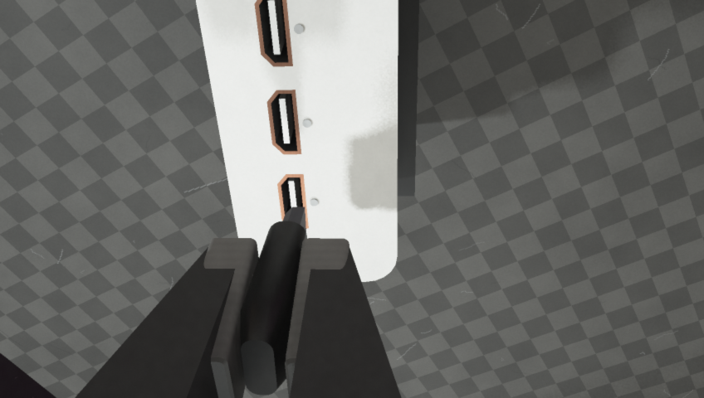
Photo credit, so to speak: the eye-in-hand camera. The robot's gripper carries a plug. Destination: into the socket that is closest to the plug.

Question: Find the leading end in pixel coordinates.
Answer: (296, 233)
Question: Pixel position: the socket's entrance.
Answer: (292, 202)
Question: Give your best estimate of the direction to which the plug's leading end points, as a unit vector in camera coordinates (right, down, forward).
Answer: [0.07, -0.50, 0.86]
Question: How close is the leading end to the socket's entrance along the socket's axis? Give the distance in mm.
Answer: 16.1 mm
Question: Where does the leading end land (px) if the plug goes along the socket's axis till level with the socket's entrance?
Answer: (303, 193)
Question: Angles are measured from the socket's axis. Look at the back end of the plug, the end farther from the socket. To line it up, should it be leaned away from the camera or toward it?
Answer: Away
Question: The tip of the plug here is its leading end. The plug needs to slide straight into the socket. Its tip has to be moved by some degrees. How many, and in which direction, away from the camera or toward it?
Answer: 3.1 degrees, toward the camera.
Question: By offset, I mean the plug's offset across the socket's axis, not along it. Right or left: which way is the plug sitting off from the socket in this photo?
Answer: right
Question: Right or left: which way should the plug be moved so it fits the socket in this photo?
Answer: left
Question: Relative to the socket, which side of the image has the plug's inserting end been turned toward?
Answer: Right
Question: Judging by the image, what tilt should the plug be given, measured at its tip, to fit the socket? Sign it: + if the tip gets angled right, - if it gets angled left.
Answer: -2.8°
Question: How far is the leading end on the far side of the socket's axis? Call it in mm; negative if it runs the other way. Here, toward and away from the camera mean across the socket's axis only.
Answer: -3.1
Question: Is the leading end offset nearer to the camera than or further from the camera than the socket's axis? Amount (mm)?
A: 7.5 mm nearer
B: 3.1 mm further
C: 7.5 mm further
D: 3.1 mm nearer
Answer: D
